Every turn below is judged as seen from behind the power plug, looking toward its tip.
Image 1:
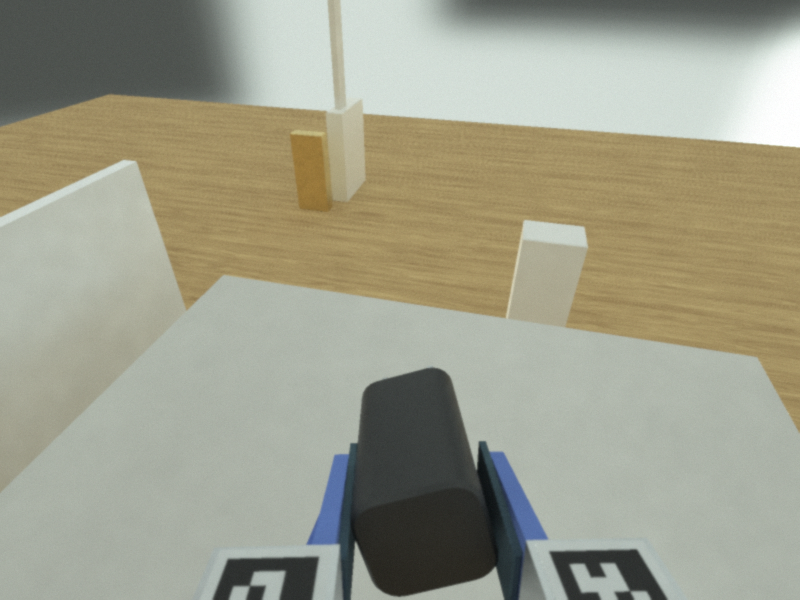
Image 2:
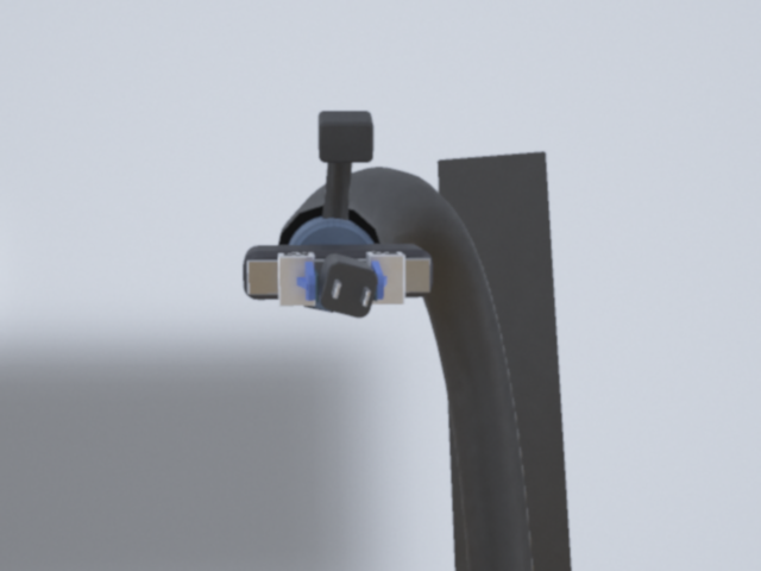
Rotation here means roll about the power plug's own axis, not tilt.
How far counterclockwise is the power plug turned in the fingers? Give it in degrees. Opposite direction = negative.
16
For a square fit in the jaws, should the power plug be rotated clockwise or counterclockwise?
Clockwise
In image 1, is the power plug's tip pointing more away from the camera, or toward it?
Away
